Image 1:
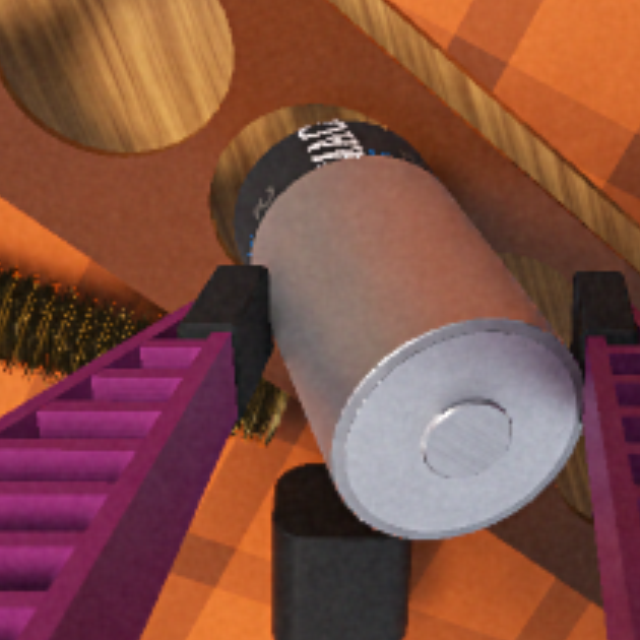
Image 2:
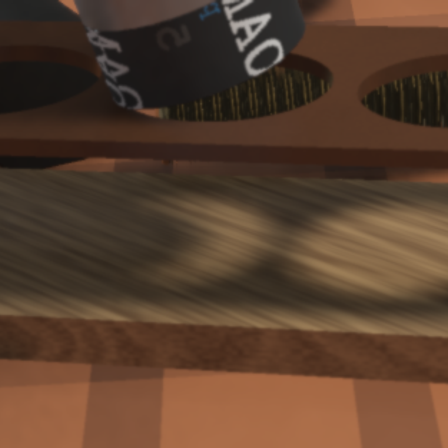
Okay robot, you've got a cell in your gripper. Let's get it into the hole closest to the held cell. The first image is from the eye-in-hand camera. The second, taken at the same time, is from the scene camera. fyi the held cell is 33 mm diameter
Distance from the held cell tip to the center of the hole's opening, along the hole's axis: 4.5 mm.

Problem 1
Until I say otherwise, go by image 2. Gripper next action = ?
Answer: Swing the cell's tail end 16 deg right, pivoting on its tip. Move the cell 2.5 mm right and 1.6 mm away from the camera. Then slide it straight in.
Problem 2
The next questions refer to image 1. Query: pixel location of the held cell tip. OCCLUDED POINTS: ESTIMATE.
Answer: (337, 215)
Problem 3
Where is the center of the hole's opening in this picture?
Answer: (319, 207)
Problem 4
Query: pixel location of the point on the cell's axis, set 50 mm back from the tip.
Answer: (436, 386)
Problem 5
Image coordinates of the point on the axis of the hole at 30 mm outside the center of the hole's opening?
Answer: (314, 281)
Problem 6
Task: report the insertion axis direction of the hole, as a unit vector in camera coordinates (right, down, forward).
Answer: [-0.17, -0.42, 0.89]
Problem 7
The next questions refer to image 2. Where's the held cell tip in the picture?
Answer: (208, 61)
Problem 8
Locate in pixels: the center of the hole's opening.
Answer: (226, 83)
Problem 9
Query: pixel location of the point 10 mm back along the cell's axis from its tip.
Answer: (187, 4)
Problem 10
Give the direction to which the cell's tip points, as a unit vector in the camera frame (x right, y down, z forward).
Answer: [0.34, 0.81, 0.48]
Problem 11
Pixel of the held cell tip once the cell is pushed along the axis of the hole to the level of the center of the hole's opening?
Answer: (210, 88)
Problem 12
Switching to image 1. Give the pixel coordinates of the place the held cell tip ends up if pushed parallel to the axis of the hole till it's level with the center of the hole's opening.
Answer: (337, 205)
